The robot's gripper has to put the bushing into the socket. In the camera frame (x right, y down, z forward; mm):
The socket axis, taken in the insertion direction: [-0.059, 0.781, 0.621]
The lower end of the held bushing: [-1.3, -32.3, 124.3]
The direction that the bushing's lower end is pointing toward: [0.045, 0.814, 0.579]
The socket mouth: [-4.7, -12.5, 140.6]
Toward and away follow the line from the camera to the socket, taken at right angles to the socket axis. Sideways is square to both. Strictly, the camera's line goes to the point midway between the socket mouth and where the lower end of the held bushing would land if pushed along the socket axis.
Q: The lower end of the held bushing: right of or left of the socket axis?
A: Right
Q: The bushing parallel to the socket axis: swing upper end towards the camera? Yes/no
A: Yes
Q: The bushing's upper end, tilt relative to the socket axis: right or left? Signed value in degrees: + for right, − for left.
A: -5.9
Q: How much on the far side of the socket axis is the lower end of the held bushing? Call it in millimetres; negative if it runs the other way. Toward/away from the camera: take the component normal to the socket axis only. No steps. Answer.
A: -0.4
